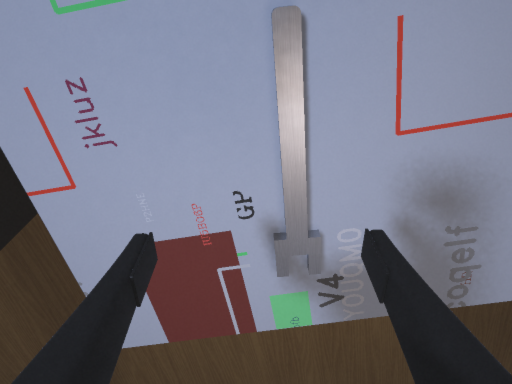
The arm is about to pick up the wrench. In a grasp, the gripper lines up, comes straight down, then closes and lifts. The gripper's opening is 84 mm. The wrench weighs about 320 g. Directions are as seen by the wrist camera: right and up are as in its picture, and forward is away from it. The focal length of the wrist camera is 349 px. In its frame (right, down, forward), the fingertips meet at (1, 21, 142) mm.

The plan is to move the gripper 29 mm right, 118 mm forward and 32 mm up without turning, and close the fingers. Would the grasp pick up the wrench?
Yes.

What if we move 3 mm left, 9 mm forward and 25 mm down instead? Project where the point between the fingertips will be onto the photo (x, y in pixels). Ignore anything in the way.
(252, 298)

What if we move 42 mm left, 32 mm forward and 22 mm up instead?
(173, 189)

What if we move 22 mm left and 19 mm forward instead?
(210, 237)

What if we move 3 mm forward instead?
(258, 243)
